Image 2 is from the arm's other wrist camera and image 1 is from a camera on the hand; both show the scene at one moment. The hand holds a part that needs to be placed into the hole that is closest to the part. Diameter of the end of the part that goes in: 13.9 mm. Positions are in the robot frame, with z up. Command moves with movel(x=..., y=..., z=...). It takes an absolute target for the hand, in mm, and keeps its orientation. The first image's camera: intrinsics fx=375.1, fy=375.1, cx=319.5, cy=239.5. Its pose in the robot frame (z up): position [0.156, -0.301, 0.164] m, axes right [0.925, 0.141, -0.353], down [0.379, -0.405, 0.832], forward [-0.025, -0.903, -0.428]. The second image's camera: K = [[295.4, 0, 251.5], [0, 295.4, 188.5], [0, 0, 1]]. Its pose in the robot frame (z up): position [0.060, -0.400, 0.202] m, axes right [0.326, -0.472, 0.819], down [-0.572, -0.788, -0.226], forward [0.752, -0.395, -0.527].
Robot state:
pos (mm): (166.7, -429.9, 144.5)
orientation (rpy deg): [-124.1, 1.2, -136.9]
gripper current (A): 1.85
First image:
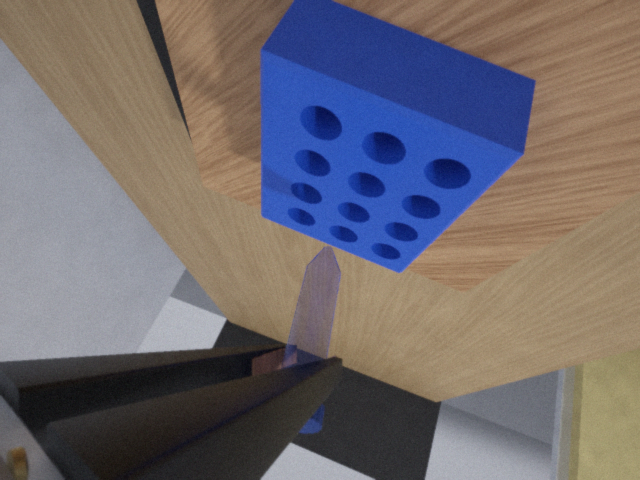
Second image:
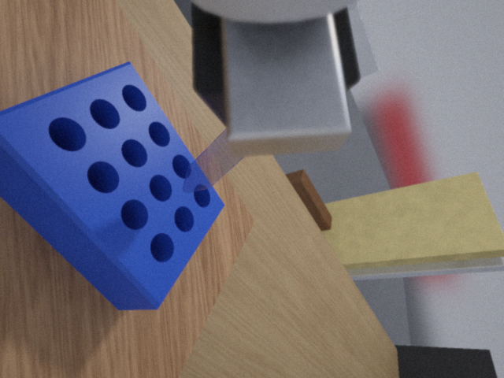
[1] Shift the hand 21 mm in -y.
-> movel(x=166.7, y=-450.9, z=144.5)

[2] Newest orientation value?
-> [-124.1, 1.2, -136.9]
